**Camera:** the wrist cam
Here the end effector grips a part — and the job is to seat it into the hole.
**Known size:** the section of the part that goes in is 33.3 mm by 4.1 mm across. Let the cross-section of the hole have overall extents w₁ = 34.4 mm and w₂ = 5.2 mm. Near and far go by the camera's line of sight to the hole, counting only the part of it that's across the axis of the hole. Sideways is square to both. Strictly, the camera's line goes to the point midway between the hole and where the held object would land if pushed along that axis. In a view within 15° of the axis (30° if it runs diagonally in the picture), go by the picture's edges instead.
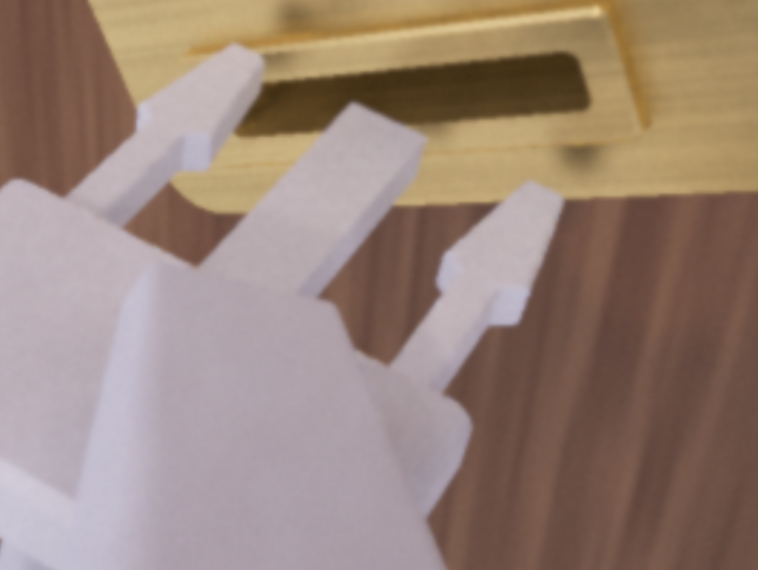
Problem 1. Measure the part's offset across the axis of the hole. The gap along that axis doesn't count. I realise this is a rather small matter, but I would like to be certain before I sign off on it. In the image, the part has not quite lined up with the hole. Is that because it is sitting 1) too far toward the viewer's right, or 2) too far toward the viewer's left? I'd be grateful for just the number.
1

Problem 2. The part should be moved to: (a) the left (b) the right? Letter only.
a

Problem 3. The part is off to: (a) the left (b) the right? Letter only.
b

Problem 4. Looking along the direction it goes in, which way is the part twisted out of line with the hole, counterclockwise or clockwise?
It's twisted 33° clockwise out of line.

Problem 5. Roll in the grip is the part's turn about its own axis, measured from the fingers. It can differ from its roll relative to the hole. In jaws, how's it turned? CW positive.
-18°

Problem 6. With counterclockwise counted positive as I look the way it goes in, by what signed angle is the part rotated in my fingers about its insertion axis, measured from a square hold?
18°

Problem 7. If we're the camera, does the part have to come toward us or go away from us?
toward us

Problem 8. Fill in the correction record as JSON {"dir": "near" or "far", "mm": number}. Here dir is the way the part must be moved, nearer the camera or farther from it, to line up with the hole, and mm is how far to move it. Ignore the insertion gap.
{"dir": "near", "mm": 1.3}
